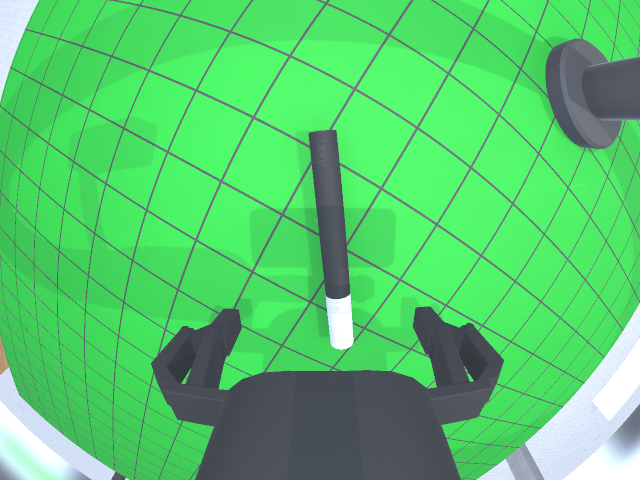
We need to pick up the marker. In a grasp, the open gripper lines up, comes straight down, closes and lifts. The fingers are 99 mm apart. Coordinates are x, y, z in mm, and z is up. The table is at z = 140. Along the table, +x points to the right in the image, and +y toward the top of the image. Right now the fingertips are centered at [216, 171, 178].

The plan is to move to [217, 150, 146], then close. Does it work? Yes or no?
Yes

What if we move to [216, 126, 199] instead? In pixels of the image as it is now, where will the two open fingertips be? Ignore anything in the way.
[242, 397] and [409, 396]

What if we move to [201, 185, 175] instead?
[214, 293] and [390, 293]

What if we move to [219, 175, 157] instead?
[252, 295] and [410, 293]
